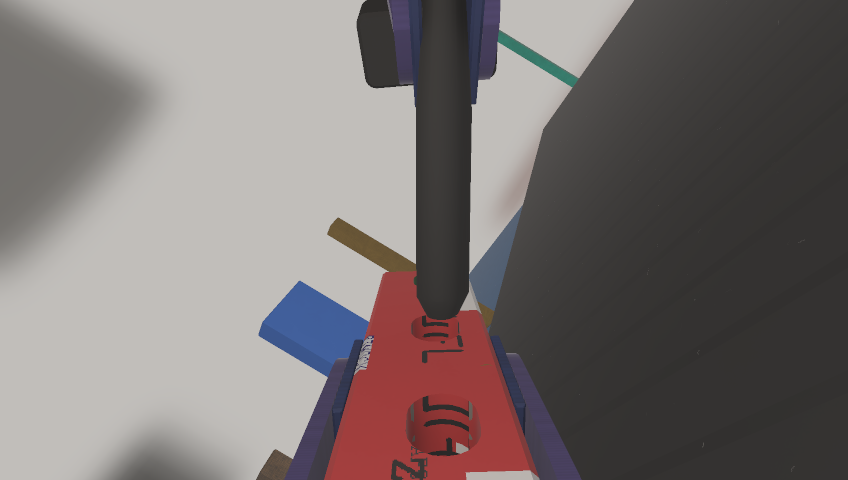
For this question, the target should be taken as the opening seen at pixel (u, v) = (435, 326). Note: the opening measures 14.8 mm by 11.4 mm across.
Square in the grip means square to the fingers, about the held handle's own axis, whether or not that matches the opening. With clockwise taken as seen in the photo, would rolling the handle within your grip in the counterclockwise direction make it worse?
No
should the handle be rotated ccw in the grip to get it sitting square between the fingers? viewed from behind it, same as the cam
yes
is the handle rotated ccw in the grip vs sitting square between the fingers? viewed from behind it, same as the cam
no
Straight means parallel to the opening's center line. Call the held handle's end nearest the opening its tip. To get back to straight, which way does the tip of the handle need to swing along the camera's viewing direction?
Away from the camera
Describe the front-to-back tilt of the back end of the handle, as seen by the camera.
Leaning away from the camera
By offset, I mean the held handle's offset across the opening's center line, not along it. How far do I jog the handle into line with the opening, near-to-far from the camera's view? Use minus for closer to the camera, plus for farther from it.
+18.4 mm
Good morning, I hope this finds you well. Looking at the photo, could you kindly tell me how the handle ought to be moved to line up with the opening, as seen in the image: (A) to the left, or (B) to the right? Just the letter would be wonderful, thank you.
A
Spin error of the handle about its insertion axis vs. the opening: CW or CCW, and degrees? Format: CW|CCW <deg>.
CW 29
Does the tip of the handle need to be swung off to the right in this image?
Yes.
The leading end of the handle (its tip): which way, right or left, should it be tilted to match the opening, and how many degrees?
Right, 2°
